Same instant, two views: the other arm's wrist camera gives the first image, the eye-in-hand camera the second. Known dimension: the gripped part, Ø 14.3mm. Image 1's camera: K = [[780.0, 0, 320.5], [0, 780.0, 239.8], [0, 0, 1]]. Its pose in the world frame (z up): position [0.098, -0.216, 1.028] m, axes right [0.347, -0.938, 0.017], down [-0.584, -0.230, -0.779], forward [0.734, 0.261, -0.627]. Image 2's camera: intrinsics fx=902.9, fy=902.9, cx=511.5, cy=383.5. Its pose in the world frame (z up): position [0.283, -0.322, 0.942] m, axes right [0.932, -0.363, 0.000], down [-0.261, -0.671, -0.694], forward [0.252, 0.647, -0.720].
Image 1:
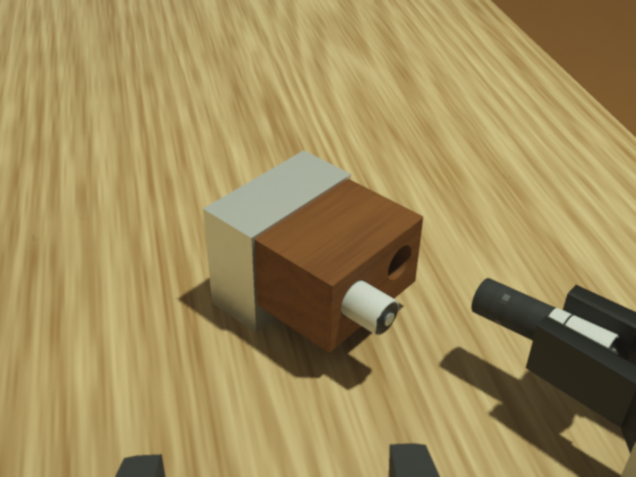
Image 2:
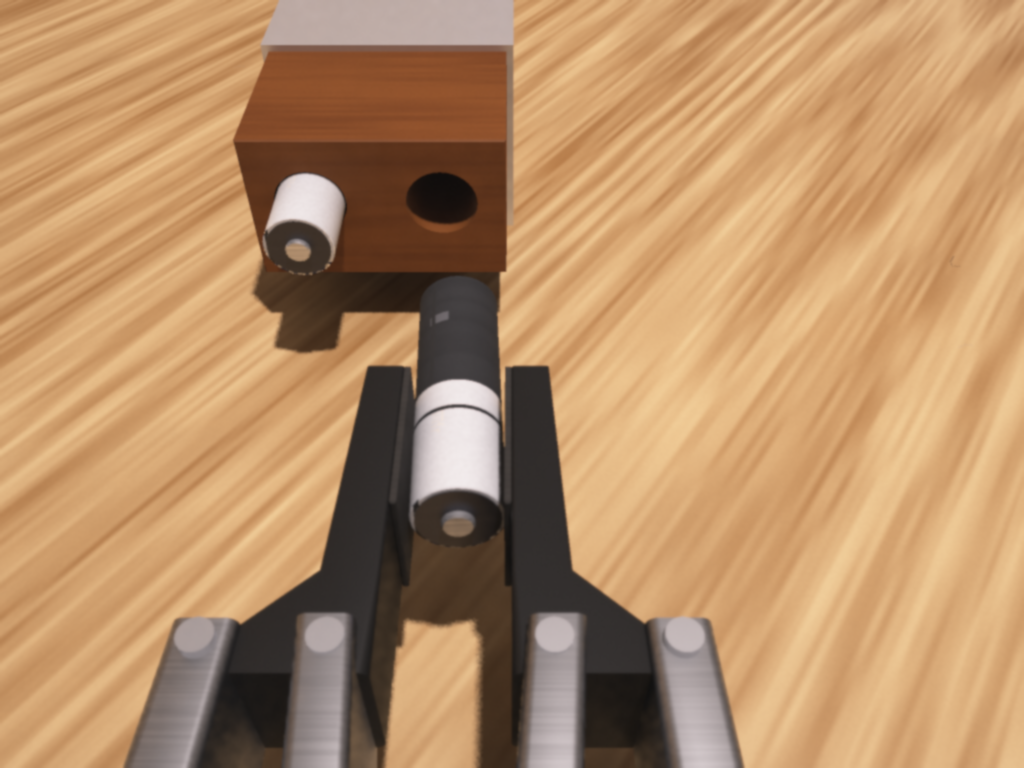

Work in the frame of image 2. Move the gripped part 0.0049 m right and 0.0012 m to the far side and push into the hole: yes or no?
No. That move goes the wrong way. Tilt the gripped part's back end 2° left and 3° to the far side, pivoting on its tip. Move the gripped part 0.0049 m left and 0.0012 m to the far side. Then guide it straight in.
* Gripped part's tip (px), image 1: (480, 294)
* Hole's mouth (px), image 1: (399, 262)
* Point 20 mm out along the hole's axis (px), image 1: (442, 285)
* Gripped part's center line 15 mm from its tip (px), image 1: (516, 311)
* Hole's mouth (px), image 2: (441, 203)
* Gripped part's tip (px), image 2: (458, 305)
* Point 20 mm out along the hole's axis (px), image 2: (436, 262)
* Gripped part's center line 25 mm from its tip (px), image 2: (458, 400)
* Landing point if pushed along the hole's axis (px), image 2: (465, 200)
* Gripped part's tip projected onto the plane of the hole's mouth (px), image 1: (407, 255)
